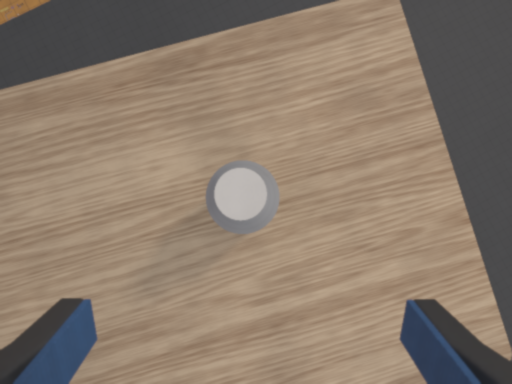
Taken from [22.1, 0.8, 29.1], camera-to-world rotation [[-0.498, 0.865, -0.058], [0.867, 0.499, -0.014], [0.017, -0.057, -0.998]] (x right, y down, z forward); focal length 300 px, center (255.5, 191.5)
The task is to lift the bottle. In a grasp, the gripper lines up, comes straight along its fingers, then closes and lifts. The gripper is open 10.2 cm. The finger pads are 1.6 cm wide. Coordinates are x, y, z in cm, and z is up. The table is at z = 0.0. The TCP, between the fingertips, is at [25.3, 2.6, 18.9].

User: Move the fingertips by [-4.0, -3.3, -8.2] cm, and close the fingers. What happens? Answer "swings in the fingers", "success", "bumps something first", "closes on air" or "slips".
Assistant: success

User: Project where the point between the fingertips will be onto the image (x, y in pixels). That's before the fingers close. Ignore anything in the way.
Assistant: [236, 185]

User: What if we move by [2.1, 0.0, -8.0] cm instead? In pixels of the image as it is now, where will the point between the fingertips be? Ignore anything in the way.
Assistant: [232, 301]

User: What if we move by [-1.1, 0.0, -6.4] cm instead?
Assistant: [260, 258]

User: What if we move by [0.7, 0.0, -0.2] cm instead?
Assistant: [239, 335]

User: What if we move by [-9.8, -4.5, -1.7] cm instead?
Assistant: [274, 36]
